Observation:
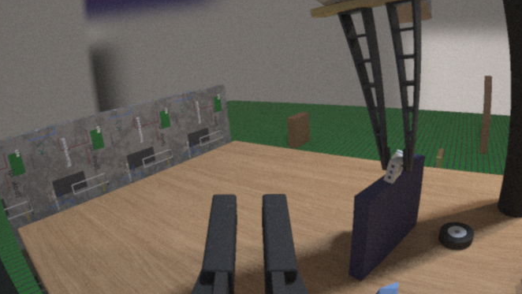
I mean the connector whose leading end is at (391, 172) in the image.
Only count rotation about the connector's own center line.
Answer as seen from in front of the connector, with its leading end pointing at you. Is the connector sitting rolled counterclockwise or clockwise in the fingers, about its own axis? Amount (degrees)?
clockwise, 19°
